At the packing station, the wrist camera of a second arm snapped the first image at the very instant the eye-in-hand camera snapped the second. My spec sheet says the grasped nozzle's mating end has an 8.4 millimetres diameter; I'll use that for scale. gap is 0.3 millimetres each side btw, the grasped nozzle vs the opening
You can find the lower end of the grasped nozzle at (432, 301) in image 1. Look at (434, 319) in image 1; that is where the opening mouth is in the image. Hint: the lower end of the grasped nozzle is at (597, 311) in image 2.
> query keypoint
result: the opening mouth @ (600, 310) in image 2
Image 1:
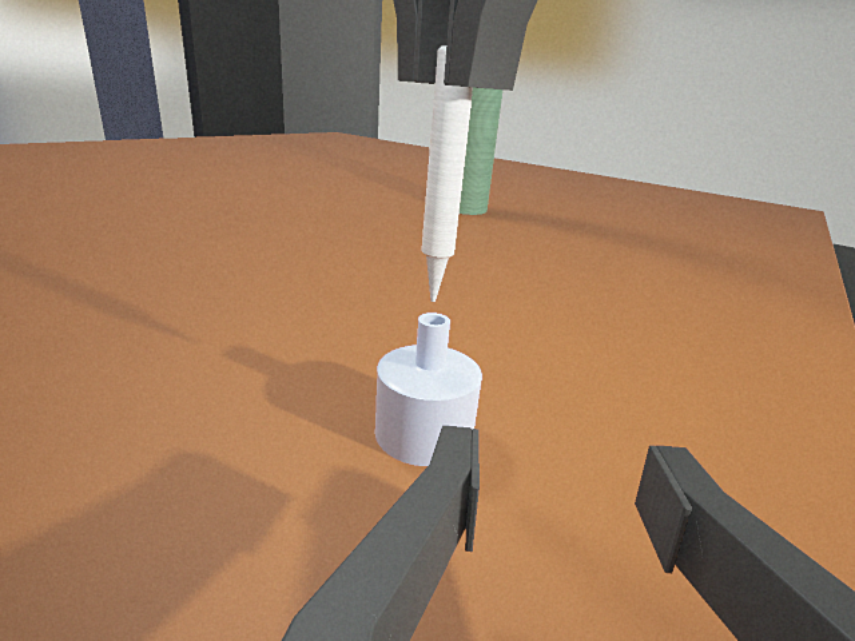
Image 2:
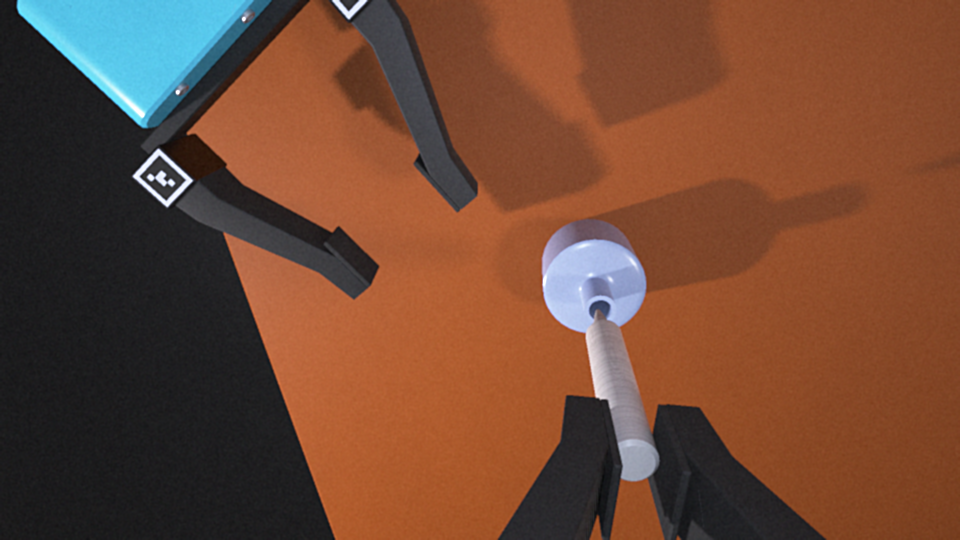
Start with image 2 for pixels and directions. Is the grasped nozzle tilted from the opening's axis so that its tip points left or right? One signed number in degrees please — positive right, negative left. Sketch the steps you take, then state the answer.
Tip at (597, 311)
50 mm back along its center line: (615, 384)
If it were straight, that would be at (617, 384)
The difference has a component of 1.8 px left
At about 3.57 px/mm, that's 1.8 / 3.57 = 0.5 mm
Its rear end leans asin(0.5 / 50) = 1° that way, so its tip points right
Final answer: 1
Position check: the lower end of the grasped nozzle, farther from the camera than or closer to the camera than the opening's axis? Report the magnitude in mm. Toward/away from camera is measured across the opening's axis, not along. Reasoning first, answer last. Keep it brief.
Image 2: tip at (597, 311), opening at (600, 310)
Image 1: tip at (432, 301), opening at (434, 319)
Let g be the gap along the axis, d the offset away from image 2's camera, and s the offset to the right in image 2
s ≈ -0.9 mm
In image 2 it looks 0.1 mm out along the axis: 0.43 g + 0.9 d = 0.1
In image 1 it looks 7.0 mm out along the axis: 0.9 g + 0.39 d + 0.19 s = 7.0
Solving: g = 10.0 mm, d = -4.7 mm
Final answer: Closer, 4.7 mm
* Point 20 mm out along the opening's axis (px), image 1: (438, 271)
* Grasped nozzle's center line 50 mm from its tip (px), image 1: (446, 163)
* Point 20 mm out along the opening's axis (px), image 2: (606, 334)
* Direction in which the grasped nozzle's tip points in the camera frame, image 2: [0.10, -0.35, 0.93]
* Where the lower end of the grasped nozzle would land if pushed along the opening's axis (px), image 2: (595, 300)
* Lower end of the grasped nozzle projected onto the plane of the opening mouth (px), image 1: (430, 324)
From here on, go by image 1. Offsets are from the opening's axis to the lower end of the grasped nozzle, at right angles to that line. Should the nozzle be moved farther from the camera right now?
Yes
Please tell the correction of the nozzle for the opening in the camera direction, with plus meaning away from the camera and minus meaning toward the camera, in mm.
+4.6 mm
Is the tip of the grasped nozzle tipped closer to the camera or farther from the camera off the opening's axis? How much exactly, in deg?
0 degrees
